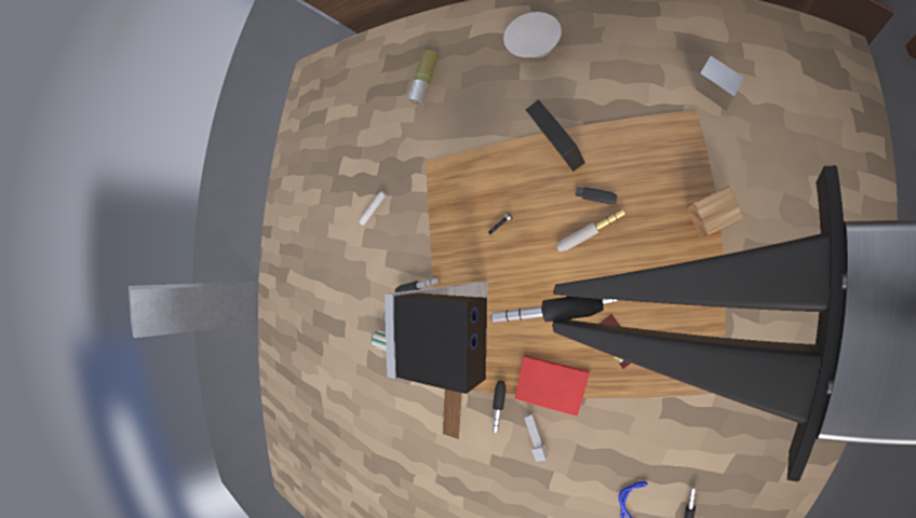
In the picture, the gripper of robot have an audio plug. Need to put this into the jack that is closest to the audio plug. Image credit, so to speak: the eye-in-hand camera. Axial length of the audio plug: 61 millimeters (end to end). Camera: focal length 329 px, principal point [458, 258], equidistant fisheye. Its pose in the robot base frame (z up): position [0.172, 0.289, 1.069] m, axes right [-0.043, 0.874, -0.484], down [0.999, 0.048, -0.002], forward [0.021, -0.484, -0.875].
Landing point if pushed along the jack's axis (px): [473, 315]

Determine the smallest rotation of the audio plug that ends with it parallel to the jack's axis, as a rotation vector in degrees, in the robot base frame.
[0, 0, -10]
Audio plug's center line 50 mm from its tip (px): [582, 305]

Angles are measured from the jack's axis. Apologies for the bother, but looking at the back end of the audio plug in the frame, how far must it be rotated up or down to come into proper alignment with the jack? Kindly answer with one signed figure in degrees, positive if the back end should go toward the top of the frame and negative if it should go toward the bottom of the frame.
-10°

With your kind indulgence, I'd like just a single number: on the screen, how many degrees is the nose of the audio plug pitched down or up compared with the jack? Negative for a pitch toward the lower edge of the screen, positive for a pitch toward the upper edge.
-10°
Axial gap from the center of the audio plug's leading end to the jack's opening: 11.9 mm
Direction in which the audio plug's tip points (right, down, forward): [-0.86, 0.18, 0.48]
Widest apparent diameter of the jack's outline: 12 px
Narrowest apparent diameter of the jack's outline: 5 px

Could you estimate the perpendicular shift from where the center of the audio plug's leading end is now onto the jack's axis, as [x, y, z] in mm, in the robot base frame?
[-0.1, 0.0, -1.1]
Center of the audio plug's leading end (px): [492, 317]
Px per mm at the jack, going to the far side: 0.8
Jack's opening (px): [474, 315]
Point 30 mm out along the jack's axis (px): [524, 319]

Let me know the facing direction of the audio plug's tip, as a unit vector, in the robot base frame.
[0.22, -0.97, 0.00]

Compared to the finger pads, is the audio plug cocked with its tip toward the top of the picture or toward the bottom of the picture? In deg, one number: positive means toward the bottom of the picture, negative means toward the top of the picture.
10
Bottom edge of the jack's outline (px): [473, 321]
